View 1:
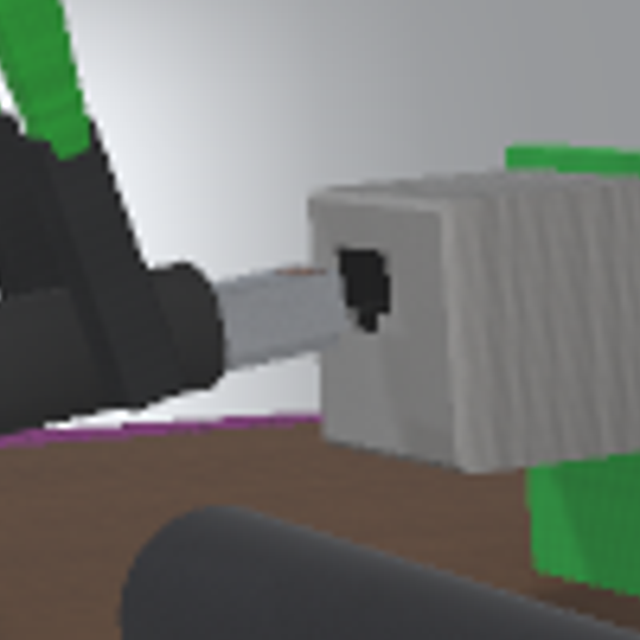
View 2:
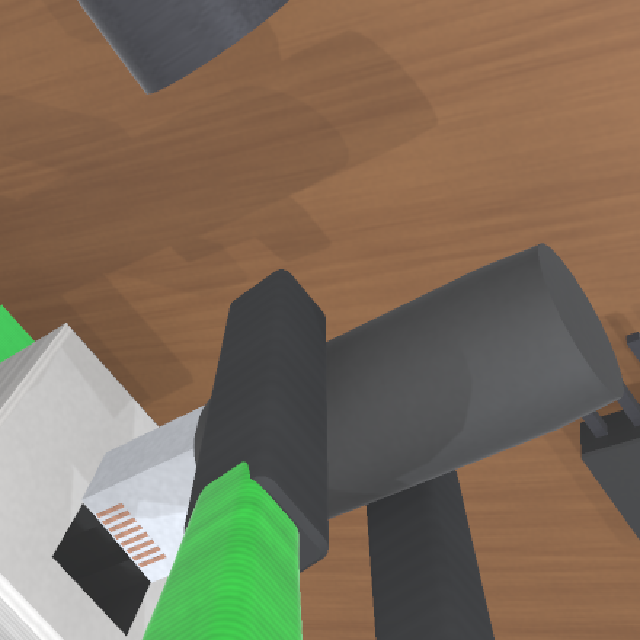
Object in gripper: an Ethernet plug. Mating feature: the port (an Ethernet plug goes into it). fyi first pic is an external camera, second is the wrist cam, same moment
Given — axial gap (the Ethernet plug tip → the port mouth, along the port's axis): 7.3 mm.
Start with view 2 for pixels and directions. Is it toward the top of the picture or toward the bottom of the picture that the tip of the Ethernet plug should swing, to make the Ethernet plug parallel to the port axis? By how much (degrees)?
up, 1°
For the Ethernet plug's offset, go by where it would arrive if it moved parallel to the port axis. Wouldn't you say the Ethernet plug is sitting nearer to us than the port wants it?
Yes
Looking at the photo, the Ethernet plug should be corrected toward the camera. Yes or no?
No
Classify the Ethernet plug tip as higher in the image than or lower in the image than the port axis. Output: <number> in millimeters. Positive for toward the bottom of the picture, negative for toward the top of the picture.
-3.8
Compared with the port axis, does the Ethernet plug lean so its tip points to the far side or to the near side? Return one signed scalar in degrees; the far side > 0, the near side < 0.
-7
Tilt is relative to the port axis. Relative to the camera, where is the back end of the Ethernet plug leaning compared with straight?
Away from the camera
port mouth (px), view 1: [363, 280]
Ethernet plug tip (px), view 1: [324, 295]
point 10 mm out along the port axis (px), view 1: [285, 289]
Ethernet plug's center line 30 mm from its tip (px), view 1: [75, 351]
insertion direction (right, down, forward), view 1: [0.91, -0.04, 0.41]
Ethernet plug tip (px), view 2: [126, 517]
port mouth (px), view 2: [104, 568]
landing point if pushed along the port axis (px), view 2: [82, 535]
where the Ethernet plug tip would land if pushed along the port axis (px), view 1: [381, 289]
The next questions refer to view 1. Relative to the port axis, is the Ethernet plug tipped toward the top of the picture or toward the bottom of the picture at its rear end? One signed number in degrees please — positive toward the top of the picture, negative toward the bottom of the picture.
-6
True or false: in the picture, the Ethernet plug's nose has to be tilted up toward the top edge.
False
